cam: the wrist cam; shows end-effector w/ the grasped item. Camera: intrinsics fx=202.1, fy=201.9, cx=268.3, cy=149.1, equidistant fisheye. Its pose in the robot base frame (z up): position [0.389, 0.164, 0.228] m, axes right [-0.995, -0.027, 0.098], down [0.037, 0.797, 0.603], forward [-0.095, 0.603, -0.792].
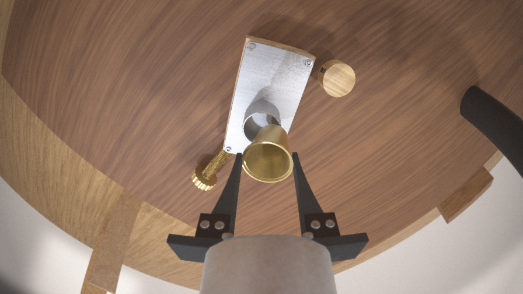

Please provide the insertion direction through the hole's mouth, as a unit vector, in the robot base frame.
[-0.09, 0.02, -1.00]

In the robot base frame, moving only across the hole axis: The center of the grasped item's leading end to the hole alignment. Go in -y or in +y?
-y

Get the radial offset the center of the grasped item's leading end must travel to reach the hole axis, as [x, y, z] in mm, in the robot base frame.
[10.4, -5.9, -1.1]

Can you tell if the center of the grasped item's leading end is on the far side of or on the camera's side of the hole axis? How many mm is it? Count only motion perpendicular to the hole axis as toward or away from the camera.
6 mm to the far side

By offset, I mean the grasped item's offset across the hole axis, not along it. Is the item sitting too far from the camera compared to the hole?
Yes

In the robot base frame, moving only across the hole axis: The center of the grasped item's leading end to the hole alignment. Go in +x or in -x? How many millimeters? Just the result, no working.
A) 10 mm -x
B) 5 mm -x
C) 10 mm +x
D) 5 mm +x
C

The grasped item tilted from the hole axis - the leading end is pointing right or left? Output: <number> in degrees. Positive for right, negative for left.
+8

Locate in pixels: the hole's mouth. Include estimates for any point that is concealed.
(261, 129)

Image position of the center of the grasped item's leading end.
(272, 137)

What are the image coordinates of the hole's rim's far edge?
(262, 144)

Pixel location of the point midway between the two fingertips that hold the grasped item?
(267, 156)

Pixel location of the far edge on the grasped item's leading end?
(272, 149)

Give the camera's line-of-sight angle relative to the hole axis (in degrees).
30

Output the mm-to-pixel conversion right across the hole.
1.1

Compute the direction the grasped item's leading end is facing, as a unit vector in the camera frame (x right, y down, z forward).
[0.14, -0.58, 0.80]

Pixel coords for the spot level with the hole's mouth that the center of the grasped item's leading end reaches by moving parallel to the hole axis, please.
(272, 135)
